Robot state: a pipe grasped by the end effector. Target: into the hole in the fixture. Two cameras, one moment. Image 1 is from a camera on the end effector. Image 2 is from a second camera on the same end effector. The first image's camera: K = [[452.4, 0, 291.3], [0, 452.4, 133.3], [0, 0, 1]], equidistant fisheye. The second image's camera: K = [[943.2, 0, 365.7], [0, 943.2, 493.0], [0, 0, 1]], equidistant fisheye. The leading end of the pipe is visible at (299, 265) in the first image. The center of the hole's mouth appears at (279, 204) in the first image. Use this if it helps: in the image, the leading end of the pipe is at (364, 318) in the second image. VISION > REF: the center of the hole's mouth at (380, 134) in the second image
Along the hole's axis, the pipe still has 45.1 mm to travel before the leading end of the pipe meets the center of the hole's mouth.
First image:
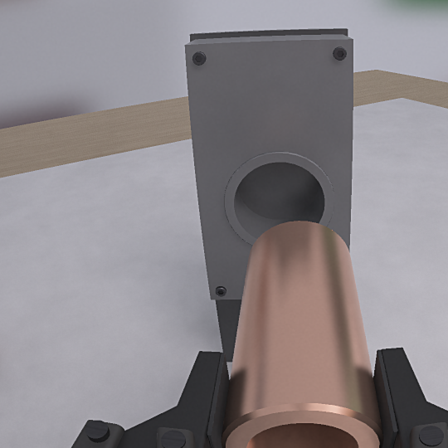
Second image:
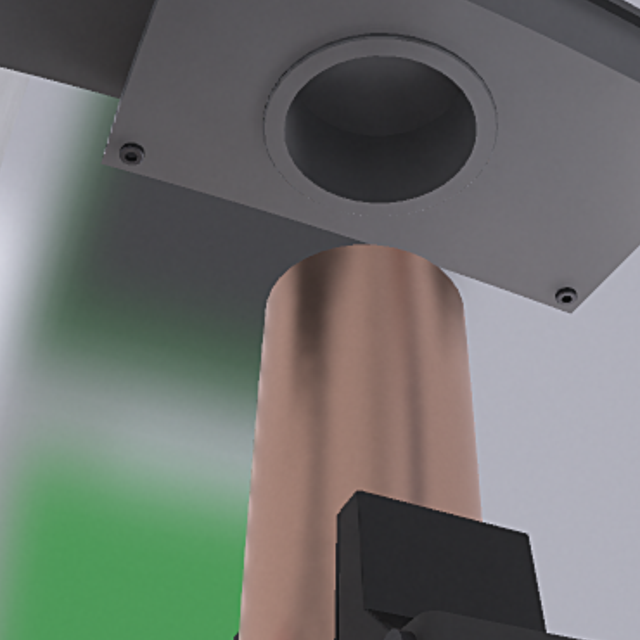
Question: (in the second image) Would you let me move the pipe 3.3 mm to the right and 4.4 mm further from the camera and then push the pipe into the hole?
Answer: No. That move goes the wrong way. Tilt the pipe's tail end 4° further from the camera, pivoting on its tip. Move the pipe 3.3 mm to the right and 4.4 mm nearer to the camera. Then push it straight in.
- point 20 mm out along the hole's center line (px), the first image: (280, 227)
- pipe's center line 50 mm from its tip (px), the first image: (301, 379)
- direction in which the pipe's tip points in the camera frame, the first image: [0.00, -0.32, 0.95]
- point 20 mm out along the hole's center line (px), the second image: (382, 200)
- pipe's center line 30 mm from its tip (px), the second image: (364, 461)
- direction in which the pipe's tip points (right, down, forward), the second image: [0.00, -0.84, 0.55]
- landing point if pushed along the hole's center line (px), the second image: (364, 150)
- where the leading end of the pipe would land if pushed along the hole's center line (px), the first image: (292, 206)
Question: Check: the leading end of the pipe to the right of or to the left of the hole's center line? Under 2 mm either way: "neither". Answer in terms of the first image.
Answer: right
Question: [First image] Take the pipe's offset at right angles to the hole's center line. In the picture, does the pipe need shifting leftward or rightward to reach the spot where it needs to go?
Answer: It needs shifting leftward.
